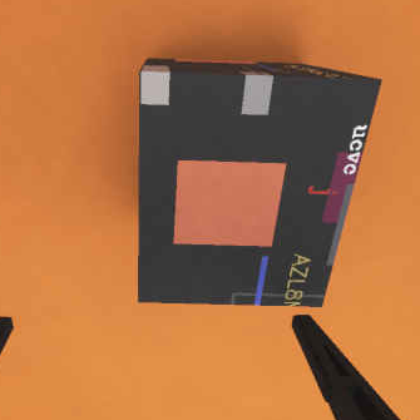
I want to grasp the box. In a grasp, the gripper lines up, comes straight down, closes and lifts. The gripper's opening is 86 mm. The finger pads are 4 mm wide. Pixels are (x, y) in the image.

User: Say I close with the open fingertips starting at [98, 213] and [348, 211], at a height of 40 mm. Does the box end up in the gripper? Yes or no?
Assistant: Yes
